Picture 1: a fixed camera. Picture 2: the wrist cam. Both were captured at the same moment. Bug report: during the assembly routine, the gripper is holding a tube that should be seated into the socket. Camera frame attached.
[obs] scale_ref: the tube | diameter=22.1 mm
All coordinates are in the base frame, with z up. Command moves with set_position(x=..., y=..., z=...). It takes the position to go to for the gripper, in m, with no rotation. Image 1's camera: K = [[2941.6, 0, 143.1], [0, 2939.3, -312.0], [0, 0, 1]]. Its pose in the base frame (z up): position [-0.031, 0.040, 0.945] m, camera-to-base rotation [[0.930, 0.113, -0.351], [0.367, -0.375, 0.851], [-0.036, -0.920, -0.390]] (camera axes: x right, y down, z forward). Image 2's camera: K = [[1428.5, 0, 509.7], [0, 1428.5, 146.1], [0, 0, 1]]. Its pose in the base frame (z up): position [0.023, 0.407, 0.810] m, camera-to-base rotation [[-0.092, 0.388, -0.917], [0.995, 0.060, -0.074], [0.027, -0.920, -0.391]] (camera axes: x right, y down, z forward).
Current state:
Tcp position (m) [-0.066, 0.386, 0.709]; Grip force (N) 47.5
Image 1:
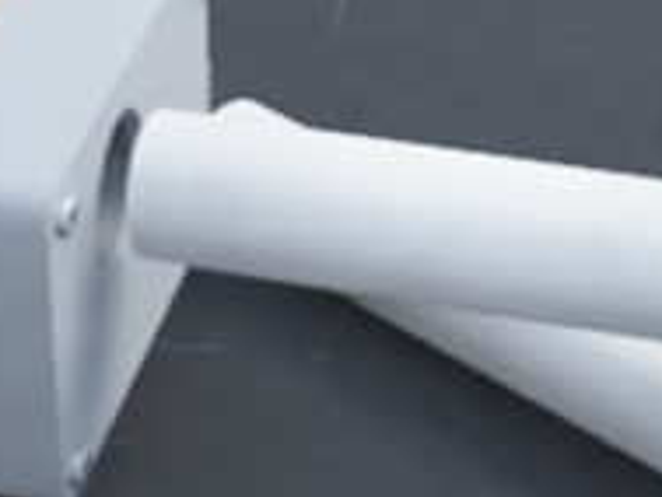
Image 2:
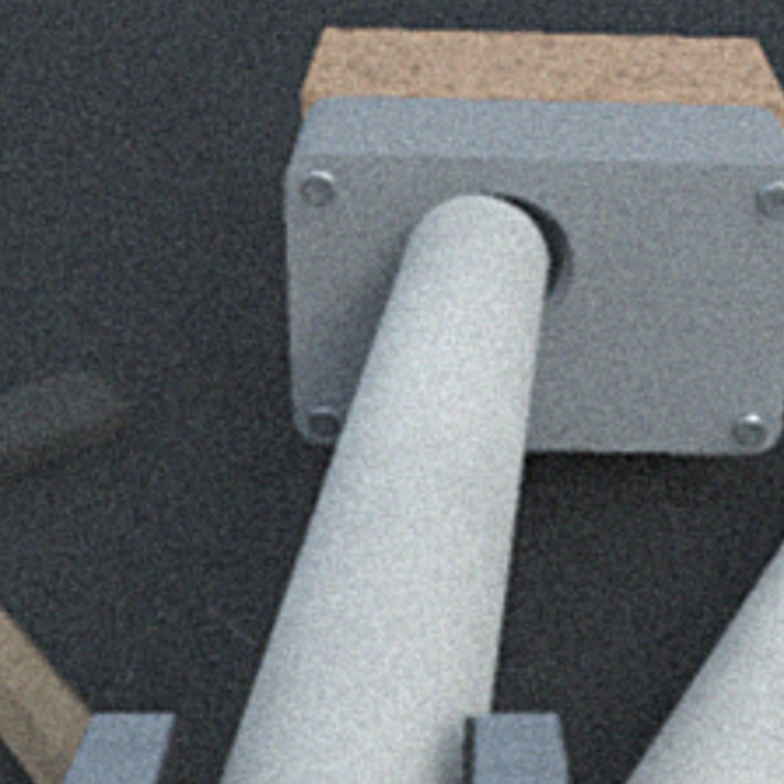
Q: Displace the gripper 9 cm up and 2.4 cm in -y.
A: set_position(x=-0.066, y=0.362, z=0.799)
